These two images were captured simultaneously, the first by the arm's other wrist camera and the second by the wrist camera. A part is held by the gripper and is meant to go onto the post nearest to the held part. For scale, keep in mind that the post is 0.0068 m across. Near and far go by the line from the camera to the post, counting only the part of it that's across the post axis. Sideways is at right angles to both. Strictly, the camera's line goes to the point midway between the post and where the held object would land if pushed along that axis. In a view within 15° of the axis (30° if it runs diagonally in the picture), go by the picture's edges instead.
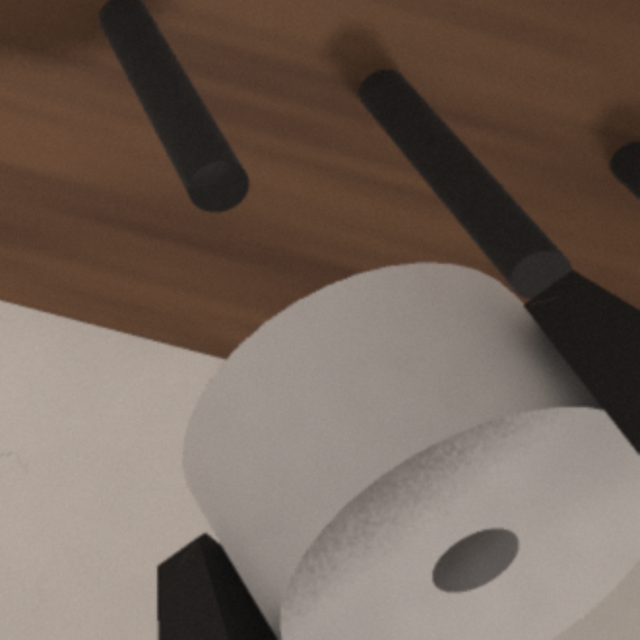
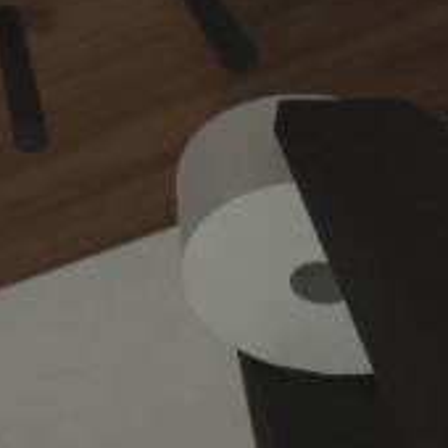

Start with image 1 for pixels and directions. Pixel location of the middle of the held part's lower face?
(355, 405)
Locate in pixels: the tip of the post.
(218, 187)
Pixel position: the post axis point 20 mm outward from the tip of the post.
(280, 296)
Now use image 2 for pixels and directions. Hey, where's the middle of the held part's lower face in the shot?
(301, 188)
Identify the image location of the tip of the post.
(239, 56)
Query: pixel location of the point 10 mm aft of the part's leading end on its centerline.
(313, 242)
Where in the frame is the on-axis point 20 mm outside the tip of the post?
(284, 126)
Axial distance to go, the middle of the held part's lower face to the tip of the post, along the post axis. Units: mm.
33.7 mm
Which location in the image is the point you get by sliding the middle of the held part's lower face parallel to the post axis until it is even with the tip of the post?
(222, 58)
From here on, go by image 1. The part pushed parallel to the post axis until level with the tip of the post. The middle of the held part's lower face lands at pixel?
(237, 200)
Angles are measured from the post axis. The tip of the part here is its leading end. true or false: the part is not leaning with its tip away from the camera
true
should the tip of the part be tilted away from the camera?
yes
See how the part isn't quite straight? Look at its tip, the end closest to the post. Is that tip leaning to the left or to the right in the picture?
Left
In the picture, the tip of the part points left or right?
left
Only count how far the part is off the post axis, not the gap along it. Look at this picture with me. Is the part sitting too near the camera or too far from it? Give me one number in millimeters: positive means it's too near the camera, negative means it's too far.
-2.7 mm
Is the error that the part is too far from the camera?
Yes
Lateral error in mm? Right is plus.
1.1 mm
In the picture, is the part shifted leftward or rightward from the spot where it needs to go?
It's shifted rightward.
